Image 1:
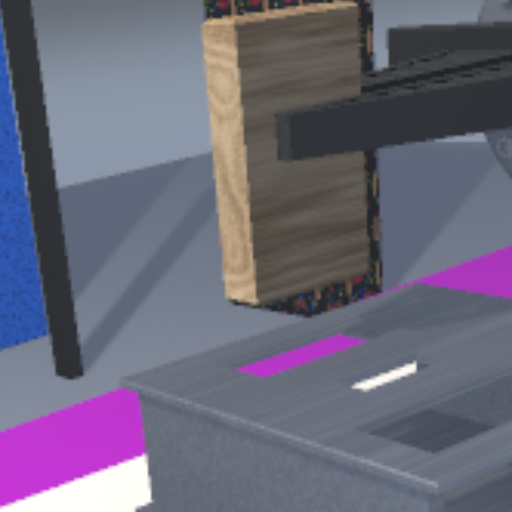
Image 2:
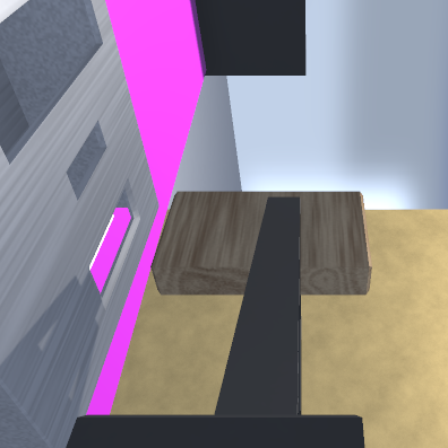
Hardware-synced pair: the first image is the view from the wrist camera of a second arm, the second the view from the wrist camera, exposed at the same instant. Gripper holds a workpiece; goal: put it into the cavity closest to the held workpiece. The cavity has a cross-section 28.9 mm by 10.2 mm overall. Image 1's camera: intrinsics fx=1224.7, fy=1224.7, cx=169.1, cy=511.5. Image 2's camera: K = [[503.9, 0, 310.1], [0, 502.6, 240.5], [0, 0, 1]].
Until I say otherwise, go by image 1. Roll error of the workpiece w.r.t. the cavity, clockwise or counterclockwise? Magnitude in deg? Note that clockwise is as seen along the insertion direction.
Clockwise, 1 deg
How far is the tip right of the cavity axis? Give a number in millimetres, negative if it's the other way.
0.0
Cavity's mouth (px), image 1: [302, 349]
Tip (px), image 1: [298, 287]
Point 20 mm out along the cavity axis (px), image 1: [295, 246]
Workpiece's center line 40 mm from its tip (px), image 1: [284, 66]
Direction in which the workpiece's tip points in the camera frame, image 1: [0.11, 0.91, 0.40]
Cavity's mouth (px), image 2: [117, 239]
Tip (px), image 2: [166, 240]
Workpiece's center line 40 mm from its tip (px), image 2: [328, 240]
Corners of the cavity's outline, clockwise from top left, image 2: [127, 188], [137, 217], [105, 298], [92, 267]
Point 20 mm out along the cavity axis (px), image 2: [198, 239]
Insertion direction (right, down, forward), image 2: [-1.00, 0.00, 0.00]
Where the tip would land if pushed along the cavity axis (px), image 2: [117, 240]
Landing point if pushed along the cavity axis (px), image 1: [302, 349]
